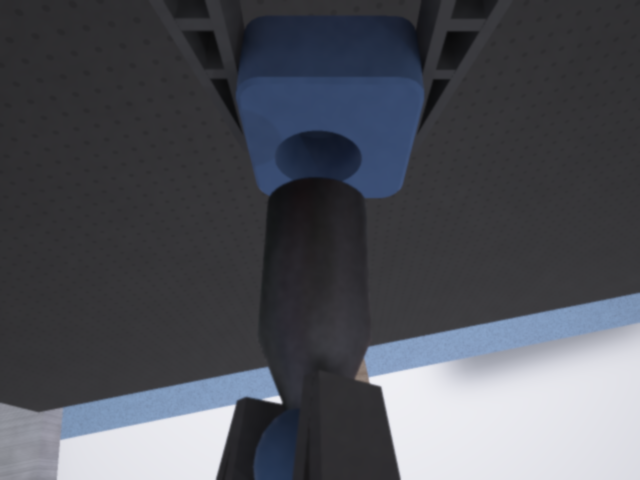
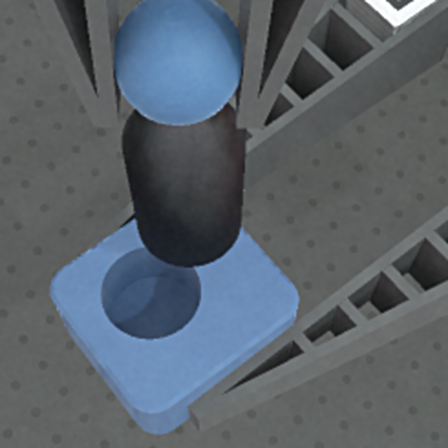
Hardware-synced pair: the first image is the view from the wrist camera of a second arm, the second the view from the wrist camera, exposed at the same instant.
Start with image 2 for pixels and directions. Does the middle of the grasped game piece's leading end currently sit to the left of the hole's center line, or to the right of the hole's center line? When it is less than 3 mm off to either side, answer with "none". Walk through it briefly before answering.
Leading end at [189, 221], hole at [151, 291]
Gap along the axis ≈ 16.2 mm
Pushed straight in, it lands at [192, 264]
Its miss has a component of 44.4 px to the right
Scale that way ≈ 5.69 px/mm
Offset = 44.4 / 5.69 = 7.8 mm
So: right
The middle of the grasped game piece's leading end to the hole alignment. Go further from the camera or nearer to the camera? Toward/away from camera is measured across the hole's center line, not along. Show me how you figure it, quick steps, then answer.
Image 2: leading end at [189, 221], hole at [151, 291]
Image 1: leading end at [317, 204], hole at [318, 160]
Let g be the gap along the axis, d the offset away from image 2's camera, and s the offset to the right in image 2
s ≈ 7.8 mm
In image 2 it looks 9.9 mm out along the axis: 0.4 g + 0.92 d - 0.06 s = 9.9
In image 1 it looks 7.3 mm out along the axis: 0.79 g - 0.29 d - 0.54 s = 7.3
Solving: g = 16.1 mm, d = 4.3 mm
So: nearer
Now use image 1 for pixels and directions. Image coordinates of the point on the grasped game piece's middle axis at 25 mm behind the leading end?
[314, 351]
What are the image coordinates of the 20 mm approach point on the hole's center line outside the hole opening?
[316, 248]
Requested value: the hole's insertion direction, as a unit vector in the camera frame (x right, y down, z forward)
[0.01, -0.89, 0.45]
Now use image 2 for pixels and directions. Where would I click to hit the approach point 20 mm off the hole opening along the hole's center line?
[141, 241]
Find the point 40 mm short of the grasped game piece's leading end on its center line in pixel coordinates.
[177, 57]
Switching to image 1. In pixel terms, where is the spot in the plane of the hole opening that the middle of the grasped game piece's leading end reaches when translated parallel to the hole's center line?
[318, 130]
